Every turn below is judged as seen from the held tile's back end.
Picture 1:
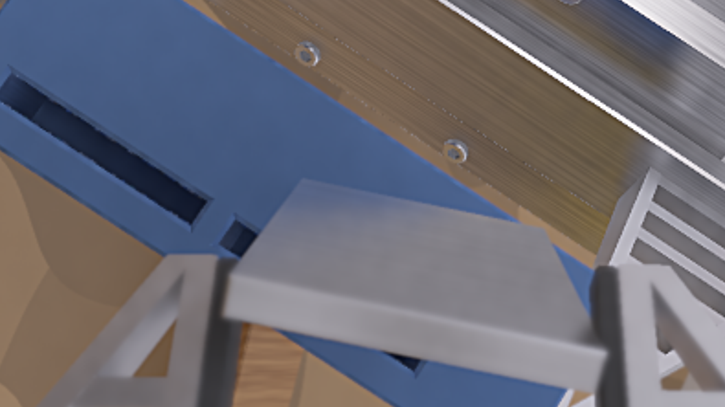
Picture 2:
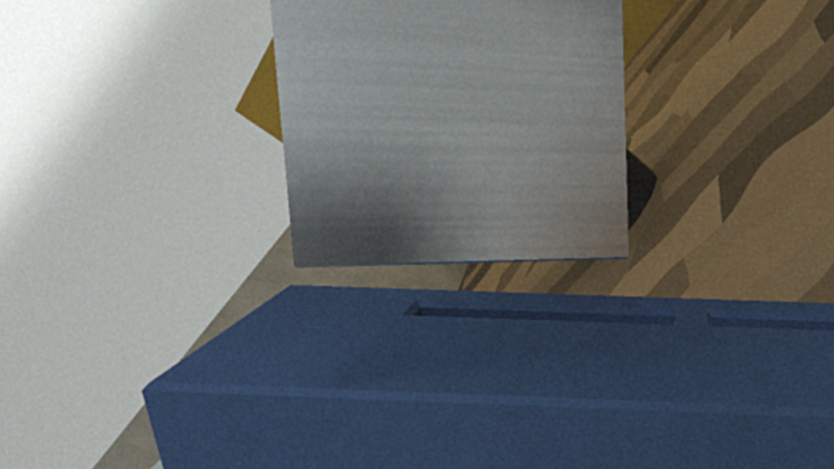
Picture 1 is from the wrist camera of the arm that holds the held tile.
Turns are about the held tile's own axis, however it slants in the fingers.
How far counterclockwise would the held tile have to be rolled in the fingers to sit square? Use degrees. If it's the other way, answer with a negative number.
11
